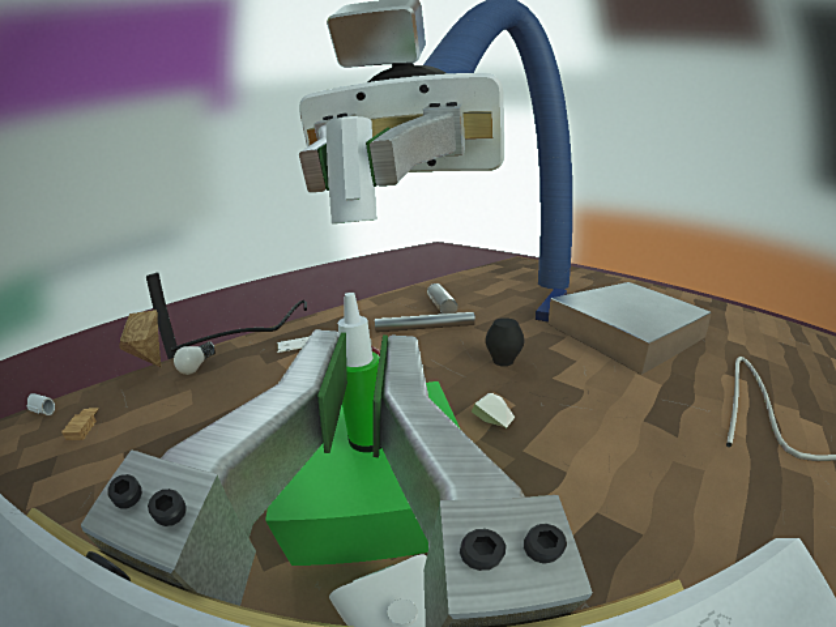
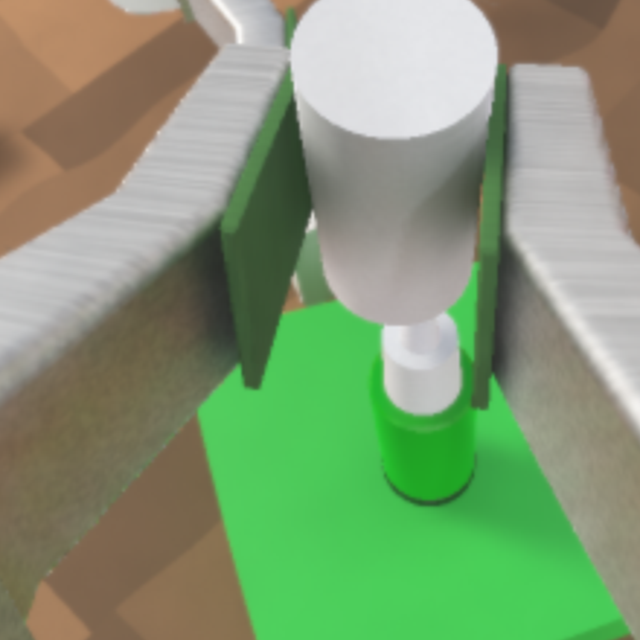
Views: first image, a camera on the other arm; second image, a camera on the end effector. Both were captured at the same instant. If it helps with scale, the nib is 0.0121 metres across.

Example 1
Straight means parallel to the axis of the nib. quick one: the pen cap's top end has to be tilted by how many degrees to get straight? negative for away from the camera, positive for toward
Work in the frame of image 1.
+5°
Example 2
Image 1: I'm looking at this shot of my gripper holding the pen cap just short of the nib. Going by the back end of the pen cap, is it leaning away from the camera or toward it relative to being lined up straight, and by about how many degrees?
Away from the camera, 5°
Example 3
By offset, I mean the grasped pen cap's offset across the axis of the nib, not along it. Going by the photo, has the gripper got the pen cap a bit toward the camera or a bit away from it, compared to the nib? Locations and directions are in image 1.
A bit away from the camera, 7 mm.
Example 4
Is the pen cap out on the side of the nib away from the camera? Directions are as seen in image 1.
Yes
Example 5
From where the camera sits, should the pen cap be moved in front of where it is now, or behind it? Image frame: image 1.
in front
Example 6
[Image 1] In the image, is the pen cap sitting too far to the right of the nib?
Yes
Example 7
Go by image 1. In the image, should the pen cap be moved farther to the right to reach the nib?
No
